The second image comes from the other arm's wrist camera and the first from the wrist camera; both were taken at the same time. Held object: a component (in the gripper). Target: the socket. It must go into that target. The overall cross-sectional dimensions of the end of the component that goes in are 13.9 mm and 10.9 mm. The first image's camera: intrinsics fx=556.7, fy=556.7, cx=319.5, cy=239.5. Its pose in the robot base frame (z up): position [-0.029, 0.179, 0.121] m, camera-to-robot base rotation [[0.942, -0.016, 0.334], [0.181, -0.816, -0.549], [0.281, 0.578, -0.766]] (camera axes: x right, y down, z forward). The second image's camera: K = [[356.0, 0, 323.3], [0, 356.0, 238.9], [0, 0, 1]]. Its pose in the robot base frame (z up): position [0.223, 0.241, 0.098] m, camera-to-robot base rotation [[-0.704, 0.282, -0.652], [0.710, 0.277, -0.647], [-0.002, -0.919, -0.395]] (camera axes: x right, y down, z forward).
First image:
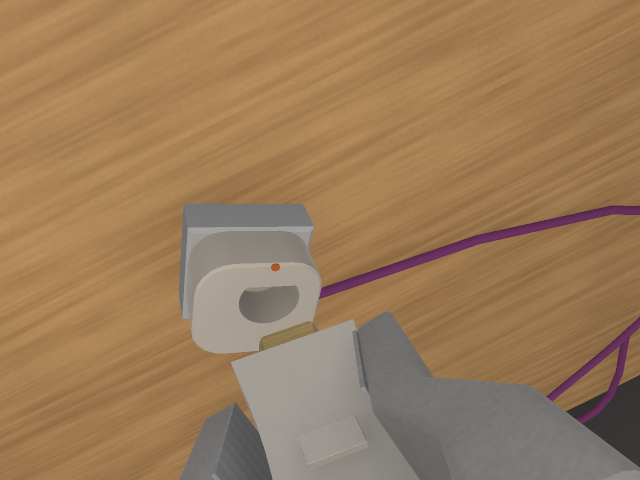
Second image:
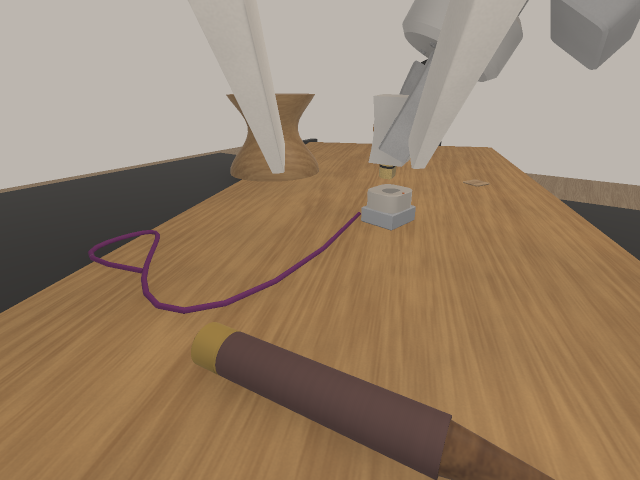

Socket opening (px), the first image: (269, 300)
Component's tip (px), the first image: (288, 340)
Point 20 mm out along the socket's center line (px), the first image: (289, 364)
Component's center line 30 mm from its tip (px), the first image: (332, 453)
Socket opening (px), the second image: (391, 190)
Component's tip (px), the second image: (388, 176)
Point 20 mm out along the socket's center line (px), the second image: (393, 164)
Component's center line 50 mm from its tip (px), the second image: (395, 104)
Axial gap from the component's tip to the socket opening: 10.7 mm
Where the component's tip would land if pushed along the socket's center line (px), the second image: (387, 190)
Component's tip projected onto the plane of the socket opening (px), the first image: (277, 308)
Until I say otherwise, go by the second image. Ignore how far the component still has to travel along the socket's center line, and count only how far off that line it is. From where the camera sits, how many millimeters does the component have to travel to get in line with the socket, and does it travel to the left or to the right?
3.5 mm, to the right
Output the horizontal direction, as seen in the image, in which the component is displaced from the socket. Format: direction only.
left
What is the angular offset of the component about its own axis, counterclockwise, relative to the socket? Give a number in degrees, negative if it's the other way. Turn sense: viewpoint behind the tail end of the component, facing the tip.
19
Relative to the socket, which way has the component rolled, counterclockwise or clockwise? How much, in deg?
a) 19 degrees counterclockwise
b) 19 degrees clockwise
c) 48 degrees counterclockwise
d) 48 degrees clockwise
a
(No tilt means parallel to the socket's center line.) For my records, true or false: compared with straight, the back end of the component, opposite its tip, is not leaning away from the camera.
True
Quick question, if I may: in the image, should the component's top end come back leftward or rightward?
It should come back 2° leftward.
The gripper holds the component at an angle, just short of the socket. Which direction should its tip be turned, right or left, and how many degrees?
Right, 2 degrees
